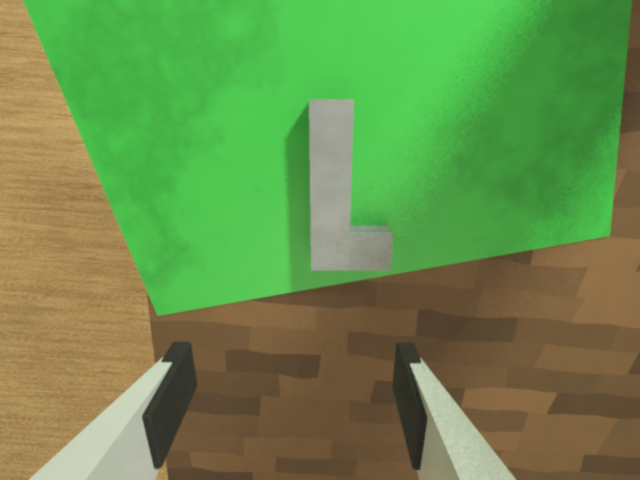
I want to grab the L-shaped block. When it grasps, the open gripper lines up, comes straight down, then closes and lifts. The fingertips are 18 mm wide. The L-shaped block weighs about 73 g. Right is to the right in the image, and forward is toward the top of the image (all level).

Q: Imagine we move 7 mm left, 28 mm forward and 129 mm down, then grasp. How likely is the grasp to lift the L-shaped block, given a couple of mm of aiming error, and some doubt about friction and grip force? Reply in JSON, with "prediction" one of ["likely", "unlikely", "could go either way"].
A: {"prediction": "could go either way"}

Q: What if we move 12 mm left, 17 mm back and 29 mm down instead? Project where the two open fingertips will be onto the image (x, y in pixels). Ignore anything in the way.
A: (193, 350) and (352, 350)

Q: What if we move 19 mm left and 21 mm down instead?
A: (165, 330) and (338, 330)
